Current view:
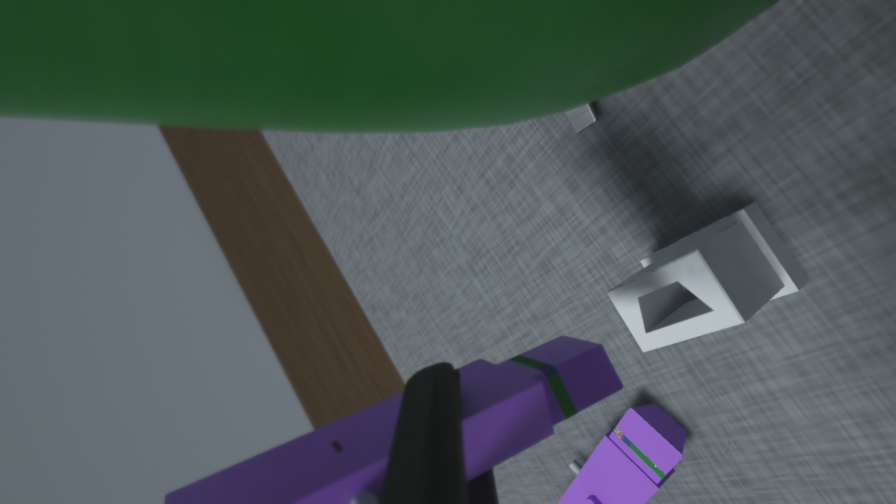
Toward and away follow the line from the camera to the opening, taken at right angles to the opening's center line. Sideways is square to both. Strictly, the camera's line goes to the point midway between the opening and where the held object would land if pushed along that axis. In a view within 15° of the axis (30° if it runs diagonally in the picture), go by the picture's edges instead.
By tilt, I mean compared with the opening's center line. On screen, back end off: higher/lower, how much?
Higher, 8°
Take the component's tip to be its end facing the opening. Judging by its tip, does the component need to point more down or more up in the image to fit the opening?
up
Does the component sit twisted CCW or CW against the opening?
It sits twisted 21° CW.
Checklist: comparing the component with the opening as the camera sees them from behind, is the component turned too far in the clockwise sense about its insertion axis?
Yes
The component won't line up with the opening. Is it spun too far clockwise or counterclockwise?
It's spun 21° too far clockwise.
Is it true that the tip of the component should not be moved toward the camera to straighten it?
Yes
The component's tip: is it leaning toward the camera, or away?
toward
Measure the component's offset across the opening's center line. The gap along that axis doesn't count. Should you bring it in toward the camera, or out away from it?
In toward the camera
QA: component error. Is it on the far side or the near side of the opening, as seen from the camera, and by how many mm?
Far side, 4.8 mm
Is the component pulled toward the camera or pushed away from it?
pushed
